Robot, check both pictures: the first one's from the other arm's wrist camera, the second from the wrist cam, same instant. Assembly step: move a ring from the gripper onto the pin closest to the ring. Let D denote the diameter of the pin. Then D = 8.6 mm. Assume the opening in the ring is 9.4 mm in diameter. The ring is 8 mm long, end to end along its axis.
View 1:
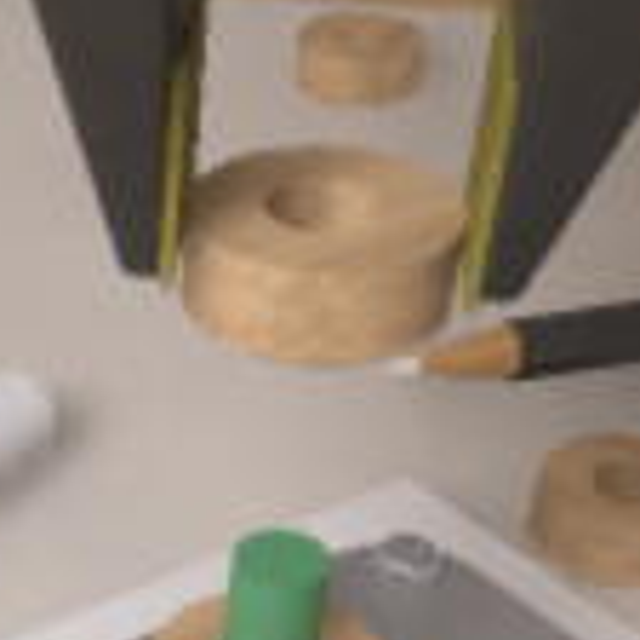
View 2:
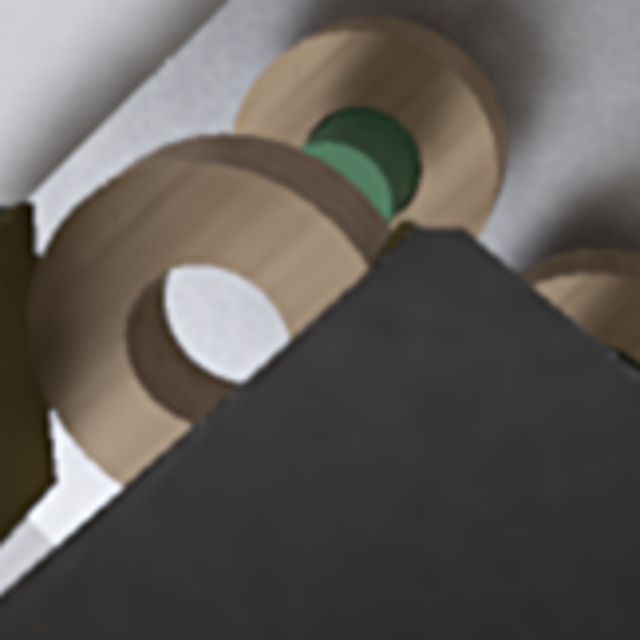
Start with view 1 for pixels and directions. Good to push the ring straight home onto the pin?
Yes. It's lined up and straight, so guide it straight on.
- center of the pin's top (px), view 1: [281, 557]
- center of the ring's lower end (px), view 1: [314, 298]
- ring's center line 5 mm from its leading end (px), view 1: [322, 238]
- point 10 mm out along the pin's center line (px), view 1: [294, 457]
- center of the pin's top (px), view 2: [331, 202]
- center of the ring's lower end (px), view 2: [242, 306]
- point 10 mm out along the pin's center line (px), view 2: [299, 240]
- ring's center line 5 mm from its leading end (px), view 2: [219, 333]
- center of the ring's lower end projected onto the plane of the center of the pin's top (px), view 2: [330, 202]
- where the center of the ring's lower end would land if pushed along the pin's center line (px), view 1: [281, 557]
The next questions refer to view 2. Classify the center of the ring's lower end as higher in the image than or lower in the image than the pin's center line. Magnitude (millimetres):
0 mm
